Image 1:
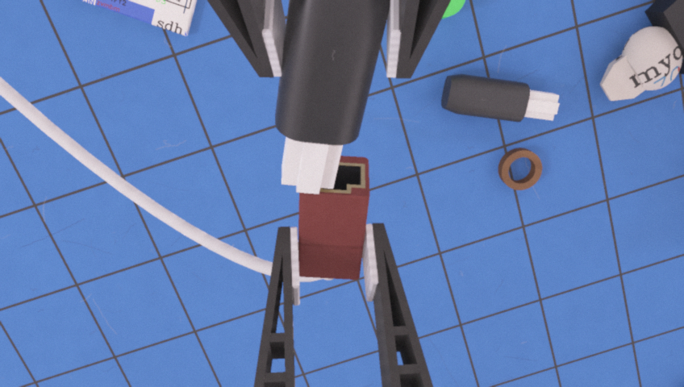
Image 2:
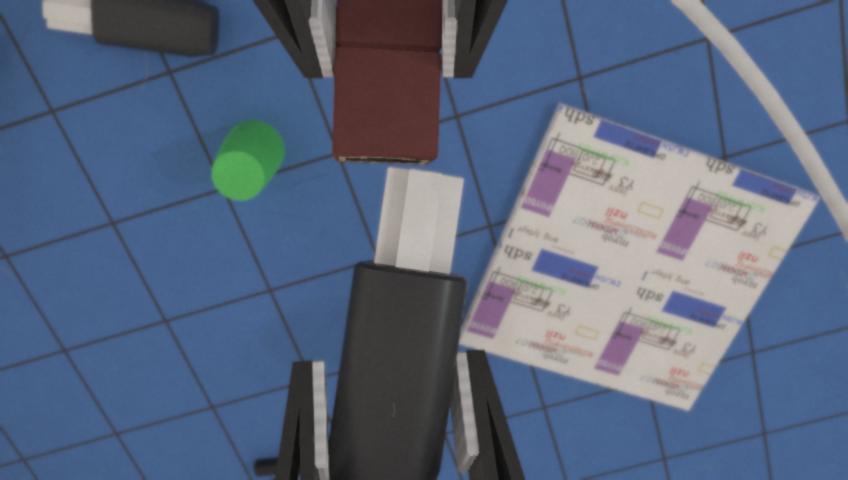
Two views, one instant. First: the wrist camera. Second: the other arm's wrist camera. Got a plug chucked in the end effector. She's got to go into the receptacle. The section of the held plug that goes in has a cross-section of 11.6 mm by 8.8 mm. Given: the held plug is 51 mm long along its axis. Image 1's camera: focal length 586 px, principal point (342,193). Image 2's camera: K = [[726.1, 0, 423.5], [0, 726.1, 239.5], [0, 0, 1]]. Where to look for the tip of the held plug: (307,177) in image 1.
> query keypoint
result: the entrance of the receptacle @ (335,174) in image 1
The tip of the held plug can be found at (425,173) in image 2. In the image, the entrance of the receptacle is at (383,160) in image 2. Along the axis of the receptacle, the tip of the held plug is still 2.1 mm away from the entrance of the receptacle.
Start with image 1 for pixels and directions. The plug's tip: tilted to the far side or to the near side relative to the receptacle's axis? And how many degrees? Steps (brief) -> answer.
If it were straight, the plug would be seen about 51° from end-on
It's seen about 50° from end-on
Its back end leans 51 - 50 = 1° to the near side, so its tip points to the far side
Answer: Far side, 1 deg
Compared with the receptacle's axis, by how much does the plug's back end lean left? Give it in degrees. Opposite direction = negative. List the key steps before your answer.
Tip at (307,177)
30 mm back along its center line: (328,61)
If it were straight, that would be at (310,58)
The difference has a component of 17.5 px right
At about 5.15 px/mm, that's 17.5 / 5.15 = 3.4 mm
Its back end leans asin(3.4 / 30) = 7° that way, so its tip points left
Answer: -7
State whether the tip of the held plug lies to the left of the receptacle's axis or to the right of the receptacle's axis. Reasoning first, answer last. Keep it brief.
Tip at (307,177), receptacle at (335,174)
Gap along the axis ≈ 2.1 mm
Pushed straight in, it lands at (306,184)
Its miss has a component of 27.9 px left
Scale that way ≈ 4.29 px/mm
Offset = 27.9 / 4.29 = 6.5 mm
Answer: Left
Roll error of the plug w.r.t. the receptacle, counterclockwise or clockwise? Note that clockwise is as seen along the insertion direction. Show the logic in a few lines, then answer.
Across its tip, its midline runs from (281,175) to (332,180)
Matched to the receptacle, that would run from (281,173) to (332,181)
So it's rolled about 5° counterclockwise
Answer: Counterclockwise
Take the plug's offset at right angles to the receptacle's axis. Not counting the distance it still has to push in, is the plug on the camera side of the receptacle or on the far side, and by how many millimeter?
On the camera side, 4.5 mm.
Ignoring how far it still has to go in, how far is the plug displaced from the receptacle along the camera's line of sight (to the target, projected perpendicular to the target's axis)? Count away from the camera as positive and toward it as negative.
-4.5 mm
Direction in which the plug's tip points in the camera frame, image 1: [-0.18, 0.73, 0.66]
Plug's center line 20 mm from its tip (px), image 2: (407,300)
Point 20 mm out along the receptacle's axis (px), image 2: (379,284)
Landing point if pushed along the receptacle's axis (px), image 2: (426,160)
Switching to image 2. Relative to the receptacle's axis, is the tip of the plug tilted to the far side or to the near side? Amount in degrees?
Far side, 1 deg
